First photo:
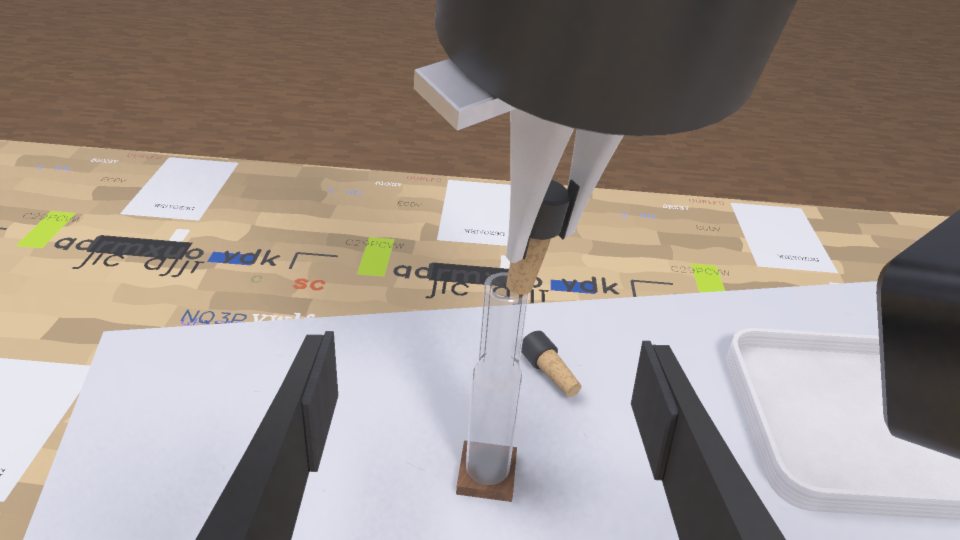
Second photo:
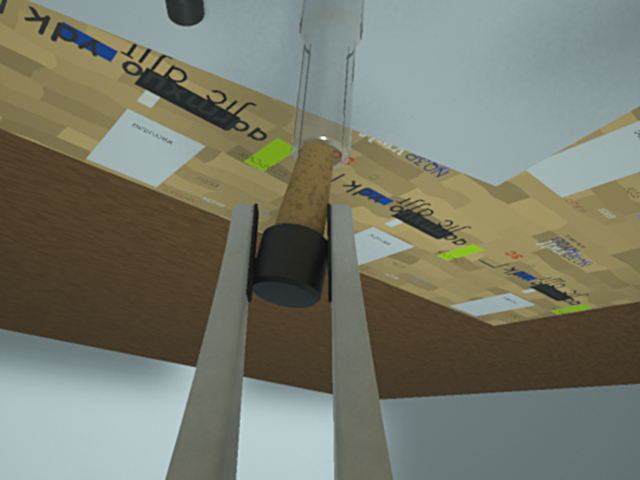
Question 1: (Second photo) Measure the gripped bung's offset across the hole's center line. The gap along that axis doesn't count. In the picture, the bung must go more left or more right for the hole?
More right
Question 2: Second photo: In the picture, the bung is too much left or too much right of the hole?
Too much left
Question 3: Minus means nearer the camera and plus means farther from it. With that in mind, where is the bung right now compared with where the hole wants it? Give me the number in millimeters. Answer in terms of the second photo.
-6 mm
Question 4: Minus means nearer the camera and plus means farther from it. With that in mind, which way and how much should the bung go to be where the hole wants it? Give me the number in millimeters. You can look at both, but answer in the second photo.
+6 mm
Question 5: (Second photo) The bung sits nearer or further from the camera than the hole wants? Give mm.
Nearer, 6 mm.
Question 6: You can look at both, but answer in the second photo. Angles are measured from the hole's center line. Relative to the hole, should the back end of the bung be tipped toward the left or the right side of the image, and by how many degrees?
Toward the right side, 7 degrees
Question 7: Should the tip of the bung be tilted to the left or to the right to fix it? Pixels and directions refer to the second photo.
The tip should be tilted to the left.
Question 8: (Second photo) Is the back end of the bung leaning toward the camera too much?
Yes
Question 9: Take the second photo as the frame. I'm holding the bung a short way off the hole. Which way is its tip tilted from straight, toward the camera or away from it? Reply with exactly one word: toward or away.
away
